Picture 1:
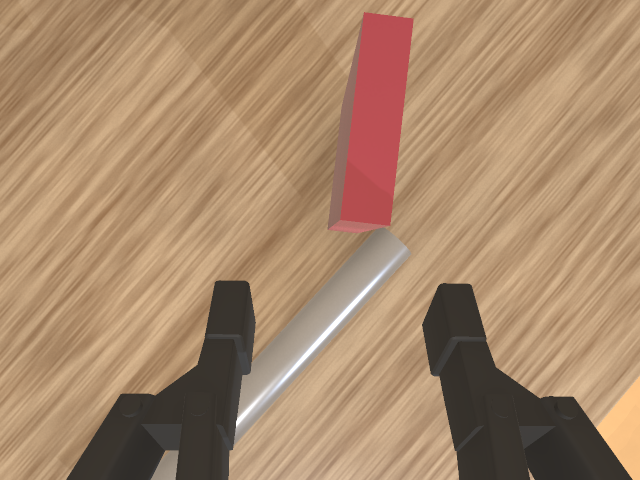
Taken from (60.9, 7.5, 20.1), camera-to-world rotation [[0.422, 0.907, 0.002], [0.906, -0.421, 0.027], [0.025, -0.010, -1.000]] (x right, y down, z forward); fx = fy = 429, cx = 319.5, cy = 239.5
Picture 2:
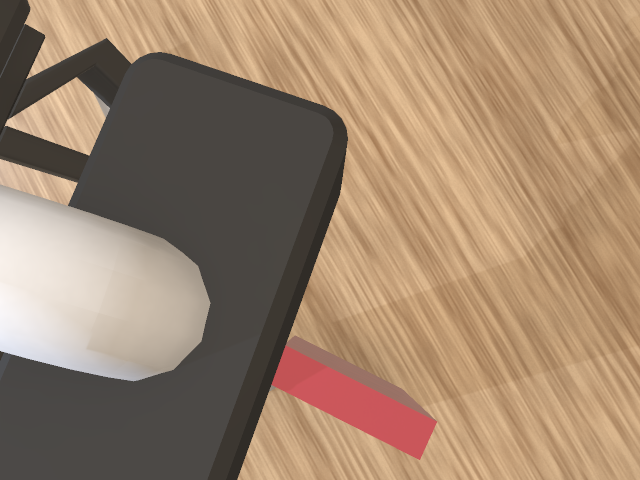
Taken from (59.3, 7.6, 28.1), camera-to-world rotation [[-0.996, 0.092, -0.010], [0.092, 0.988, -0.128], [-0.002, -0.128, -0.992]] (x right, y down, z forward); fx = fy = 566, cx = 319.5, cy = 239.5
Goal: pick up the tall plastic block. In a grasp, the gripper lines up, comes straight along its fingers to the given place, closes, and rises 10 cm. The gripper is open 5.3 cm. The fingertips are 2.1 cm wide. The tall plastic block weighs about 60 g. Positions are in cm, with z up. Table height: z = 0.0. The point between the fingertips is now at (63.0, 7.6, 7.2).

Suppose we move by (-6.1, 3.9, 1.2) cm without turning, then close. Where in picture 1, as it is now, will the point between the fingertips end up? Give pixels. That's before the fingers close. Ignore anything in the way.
(378, 47)

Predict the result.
It's held firmly, and lifts cleanly.

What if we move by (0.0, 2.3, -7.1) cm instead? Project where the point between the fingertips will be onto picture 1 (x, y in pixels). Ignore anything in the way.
(374, 262)

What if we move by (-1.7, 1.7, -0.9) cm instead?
(363, 229)

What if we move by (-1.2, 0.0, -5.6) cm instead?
(320, 261)

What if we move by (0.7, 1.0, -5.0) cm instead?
(361, 292)

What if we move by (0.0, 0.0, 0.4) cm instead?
(344, 305)

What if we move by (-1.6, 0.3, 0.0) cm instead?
(327, 253)

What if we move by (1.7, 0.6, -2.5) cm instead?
(372, 330)

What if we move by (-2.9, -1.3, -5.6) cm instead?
(276, 237)
